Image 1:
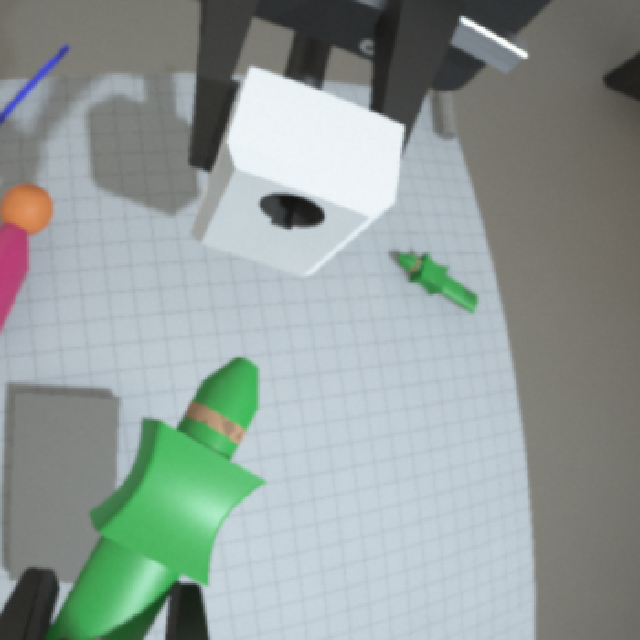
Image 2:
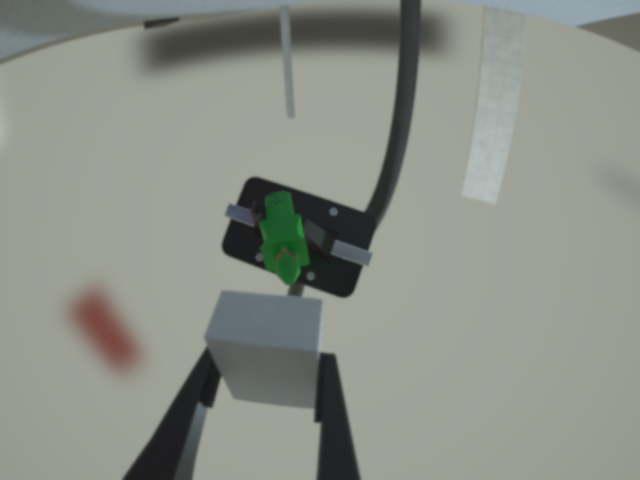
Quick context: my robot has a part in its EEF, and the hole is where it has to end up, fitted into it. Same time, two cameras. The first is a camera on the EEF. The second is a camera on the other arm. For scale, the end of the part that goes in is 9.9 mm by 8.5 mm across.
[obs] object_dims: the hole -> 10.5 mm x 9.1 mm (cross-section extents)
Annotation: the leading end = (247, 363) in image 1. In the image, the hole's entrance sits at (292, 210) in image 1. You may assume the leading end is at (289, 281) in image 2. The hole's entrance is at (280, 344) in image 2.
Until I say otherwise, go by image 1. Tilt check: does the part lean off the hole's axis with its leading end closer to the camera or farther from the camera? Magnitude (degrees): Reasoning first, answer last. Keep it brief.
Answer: If it were straight, the part would be seen about 78° from end-on
It's seen about 76° from end-on
Its rear end leans 78 - 76 = 2° closer to the camera, so its leading end points farther from the camera
So: 2° farther
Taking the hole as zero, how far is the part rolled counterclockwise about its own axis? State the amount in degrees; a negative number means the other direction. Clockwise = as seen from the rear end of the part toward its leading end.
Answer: -7
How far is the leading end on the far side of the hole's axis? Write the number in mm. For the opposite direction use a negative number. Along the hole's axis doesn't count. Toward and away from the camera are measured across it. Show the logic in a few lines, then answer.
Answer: Leading end at (247, 363), hole at (292, 210)
Gap along the axis ≈ 22.4 mm
Pushed straight in, it lands at (282, 220)
Its miss has a component of 11.8 px farther from the camera
Scale that way ≈ 3.13 px/mm
Offset = 11.8 / 3.13 = 3.8 mm
So: +3.8
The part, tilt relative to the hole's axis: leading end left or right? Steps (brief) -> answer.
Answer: Leading end at (247, 363)
30 mm back along its center line: (141, 556)
If it were straight, that would be at (191, 575)
The difference has a component of 53.4 px left
At about 7.47 px/mm, that's 53.4 / 7.47 = 7.1 mm
Its rear end leans asin(7.1 / 30) = 14° that way, so its leading end points right
So: Right
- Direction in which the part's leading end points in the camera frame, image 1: [0.48, -0.86, 0.17]
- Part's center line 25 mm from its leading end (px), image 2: (282, 236)
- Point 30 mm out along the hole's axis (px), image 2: (293, 274)
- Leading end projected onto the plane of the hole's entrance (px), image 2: (278, 337)
